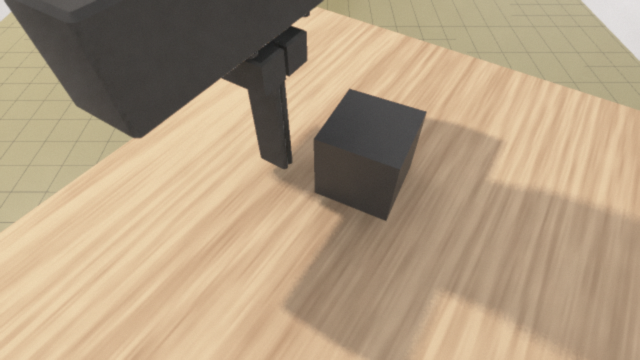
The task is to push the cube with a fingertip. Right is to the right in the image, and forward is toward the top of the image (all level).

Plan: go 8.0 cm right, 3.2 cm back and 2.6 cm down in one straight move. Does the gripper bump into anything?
Yes.
